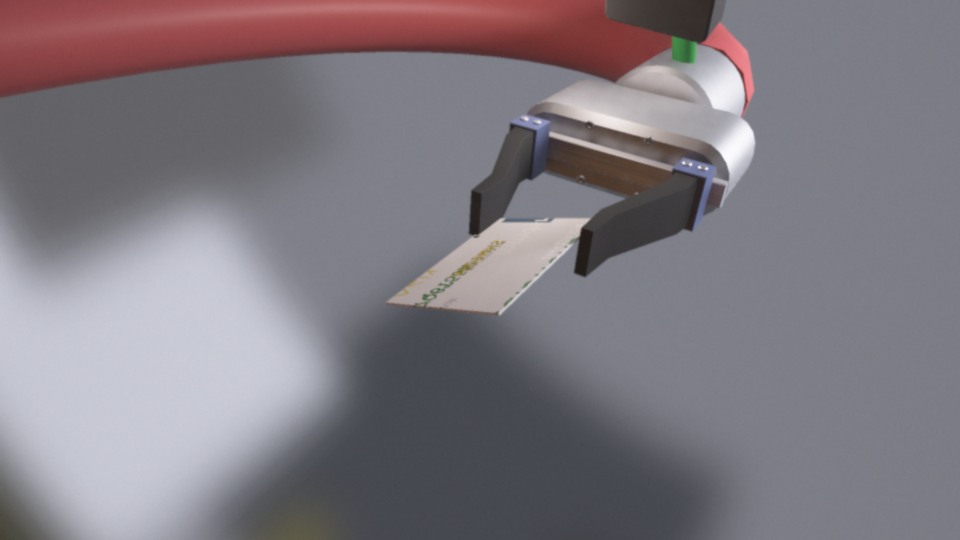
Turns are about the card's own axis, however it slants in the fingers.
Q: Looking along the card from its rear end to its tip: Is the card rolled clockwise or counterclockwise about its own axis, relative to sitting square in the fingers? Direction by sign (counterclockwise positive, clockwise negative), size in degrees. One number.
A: -19

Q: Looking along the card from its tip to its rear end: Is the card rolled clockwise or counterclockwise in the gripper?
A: counterclockwise

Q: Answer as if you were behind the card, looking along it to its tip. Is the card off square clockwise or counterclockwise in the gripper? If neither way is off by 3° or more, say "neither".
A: clockwise

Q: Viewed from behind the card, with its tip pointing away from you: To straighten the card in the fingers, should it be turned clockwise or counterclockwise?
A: counterclockwise
